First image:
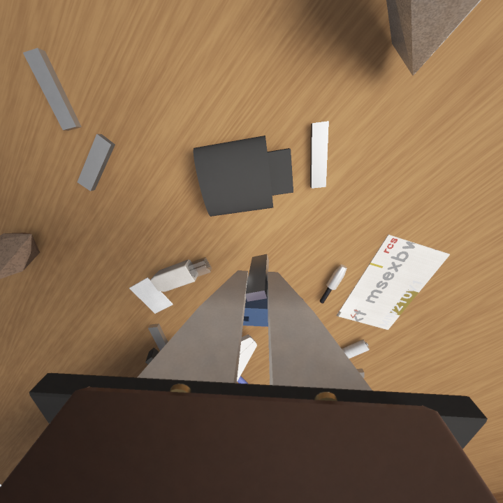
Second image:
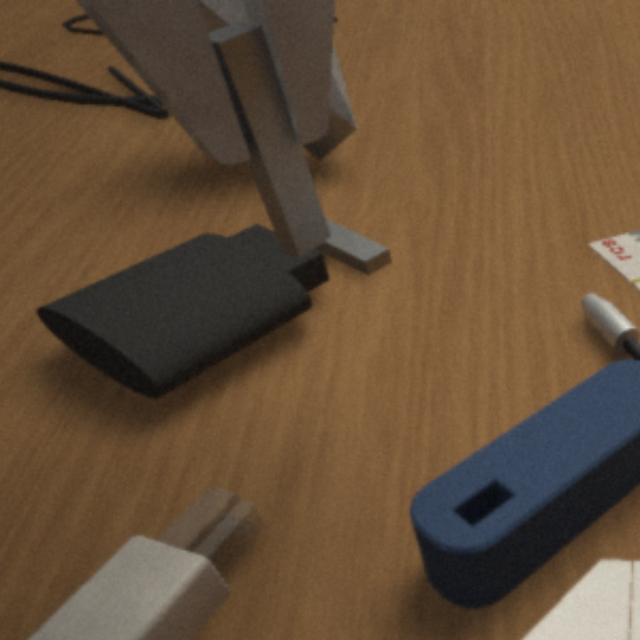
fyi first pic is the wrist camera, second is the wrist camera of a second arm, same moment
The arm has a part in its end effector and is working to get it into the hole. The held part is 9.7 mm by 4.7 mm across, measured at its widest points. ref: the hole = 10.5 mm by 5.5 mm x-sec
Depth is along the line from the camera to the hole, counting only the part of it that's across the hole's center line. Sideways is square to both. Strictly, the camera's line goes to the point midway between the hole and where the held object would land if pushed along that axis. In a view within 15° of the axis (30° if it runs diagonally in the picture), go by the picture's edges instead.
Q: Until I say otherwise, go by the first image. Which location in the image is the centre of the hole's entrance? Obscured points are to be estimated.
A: (242, 318)

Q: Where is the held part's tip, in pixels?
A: (260, 258)

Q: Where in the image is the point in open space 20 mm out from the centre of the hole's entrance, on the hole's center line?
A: (240, 337)

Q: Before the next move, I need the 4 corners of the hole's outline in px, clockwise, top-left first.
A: (236, 316), (248, 316), (248, 321), (236, 321)

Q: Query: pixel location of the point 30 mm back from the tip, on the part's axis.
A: (257, 286)

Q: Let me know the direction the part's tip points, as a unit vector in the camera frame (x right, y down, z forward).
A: [0.09, -0.45, 0.89]

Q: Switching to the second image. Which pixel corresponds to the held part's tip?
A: (307, 244)

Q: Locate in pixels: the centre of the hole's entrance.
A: (483, 502)

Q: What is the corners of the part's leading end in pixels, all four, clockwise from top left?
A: (283, 252), (314, 231), (331, 236), (300, 258)

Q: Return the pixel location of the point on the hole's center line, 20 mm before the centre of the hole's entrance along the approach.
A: (473, 423)

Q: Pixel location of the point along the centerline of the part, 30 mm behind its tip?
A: (250, 87)

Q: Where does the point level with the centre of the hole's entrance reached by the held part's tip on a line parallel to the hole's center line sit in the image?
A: (330, 316)

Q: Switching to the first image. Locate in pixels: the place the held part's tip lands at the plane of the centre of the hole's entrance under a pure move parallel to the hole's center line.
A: (260, 246)

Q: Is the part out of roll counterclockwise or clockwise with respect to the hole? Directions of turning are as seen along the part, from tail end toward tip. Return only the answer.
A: counterclockwise

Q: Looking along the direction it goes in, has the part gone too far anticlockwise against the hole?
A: Yes

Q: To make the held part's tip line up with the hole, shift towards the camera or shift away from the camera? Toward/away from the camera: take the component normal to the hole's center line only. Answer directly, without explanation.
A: away

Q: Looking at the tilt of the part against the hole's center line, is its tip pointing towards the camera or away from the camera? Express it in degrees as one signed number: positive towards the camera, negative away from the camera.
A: -0.2

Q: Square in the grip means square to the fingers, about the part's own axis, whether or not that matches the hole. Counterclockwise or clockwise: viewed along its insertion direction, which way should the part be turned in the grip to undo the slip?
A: It should be turned clockwise in the grip.

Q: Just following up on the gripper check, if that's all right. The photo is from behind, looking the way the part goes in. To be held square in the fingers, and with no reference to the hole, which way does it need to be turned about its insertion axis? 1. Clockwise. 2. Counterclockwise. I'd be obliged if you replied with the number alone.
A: 1

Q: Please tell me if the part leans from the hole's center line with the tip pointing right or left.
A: right

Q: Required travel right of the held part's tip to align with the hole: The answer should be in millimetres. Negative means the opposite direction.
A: -9.4

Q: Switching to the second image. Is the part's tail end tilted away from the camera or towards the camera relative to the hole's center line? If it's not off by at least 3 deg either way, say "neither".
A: neither

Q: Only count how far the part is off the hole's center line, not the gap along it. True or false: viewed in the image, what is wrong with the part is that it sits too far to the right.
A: False

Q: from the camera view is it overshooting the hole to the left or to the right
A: to the left
